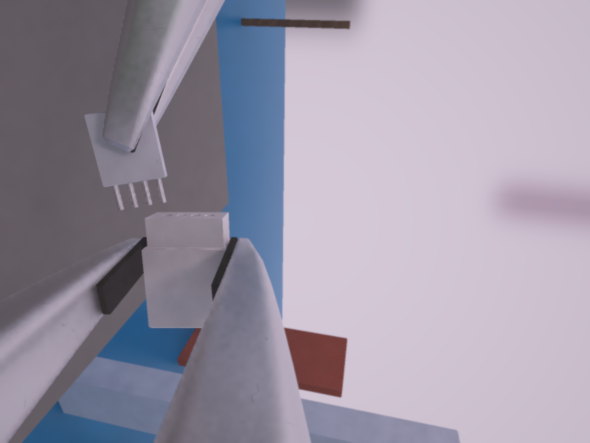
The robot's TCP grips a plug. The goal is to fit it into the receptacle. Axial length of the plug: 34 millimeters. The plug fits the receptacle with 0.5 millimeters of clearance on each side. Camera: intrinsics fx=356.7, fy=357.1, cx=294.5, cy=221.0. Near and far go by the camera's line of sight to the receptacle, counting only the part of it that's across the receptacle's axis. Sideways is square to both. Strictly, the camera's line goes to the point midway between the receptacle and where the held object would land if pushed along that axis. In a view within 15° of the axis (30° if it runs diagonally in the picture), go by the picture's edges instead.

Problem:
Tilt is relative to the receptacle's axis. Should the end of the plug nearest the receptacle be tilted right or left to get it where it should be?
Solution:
left
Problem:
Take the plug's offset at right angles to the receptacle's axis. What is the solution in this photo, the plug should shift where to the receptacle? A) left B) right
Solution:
B
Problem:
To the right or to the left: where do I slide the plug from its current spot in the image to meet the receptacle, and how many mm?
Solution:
To the right, 16 mm
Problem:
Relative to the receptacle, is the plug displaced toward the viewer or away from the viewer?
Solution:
Away from the viewer
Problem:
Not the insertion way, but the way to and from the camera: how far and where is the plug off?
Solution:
13 mm too far from the camera
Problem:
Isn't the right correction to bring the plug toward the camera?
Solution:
Yes
